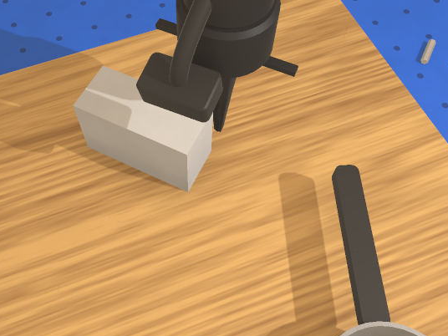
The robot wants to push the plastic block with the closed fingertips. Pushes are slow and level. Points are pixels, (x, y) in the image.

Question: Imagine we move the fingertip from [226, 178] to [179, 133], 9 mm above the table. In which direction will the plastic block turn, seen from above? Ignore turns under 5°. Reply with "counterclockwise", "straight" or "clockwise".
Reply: counterclockwise
